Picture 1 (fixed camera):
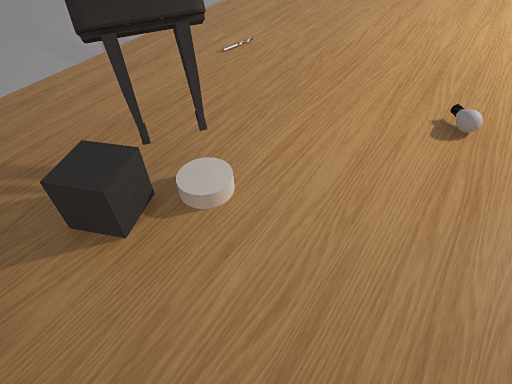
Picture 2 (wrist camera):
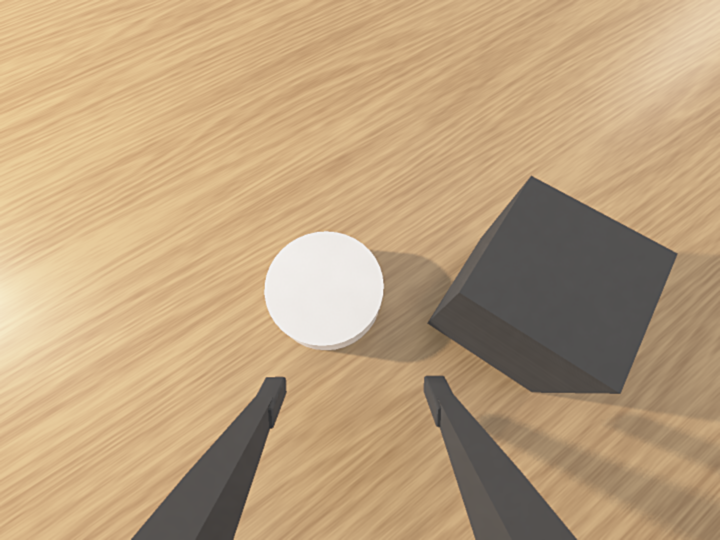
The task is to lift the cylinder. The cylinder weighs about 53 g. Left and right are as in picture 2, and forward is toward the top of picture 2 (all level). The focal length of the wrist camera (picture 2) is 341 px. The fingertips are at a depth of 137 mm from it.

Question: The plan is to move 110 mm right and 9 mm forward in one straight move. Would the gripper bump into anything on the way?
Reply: Yes.

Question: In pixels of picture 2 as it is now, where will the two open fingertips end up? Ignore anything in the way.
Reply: (554, 361) and (686, 360)

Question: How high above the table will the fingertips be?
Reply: 43 mm

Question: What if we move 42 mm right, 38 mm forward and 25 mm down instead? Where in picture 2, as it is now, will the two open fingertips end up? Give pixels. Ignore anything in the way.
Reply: (383, 307) and (491, 307)

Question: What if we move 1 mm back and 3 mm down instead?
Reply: (288, 387) and (422, 385)
